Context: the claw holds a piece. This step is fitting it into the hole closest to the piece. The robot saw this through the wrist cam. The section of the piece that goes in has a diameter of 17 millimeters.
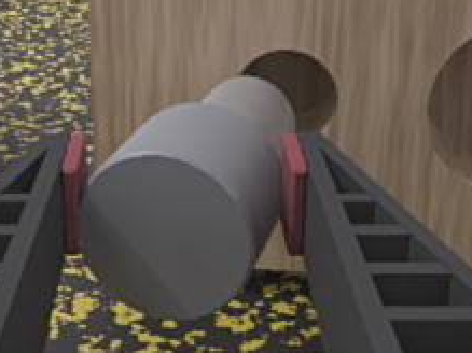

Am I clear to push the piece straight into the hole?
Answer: No. Tilt the piece's back end 8° right and 3° closer to the camera, pivoting on its tip. Move the piece 5.5 mm right and 4.3 mm closer to the camera. Then slide it straight in.
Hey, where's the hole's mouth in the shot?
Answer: x=285, y=100
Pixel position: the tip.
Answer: x=247, y=122
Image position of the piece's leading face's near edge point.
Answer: x=257, y=78
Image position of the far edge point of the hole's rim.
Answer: x=273, y=148
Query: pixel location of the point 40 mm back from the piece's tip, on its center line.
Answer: x=180, y=214
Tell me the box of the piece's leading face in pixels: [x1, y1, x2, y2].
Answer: [202, 76, 294, 167]
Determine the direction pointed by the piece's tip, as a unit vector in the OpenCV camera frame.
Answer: [0.29, -0.39, 0.87]
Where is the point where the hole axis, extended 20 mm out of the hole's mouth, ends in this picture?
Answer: x=278, y=138
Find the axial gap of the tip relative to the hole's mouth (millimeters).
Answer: 3.8 mm
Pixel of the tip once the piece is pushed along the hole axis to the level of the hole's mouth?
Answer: x=249, y=116
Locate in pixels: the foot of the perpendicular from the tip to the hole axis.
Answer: x=283, y=107
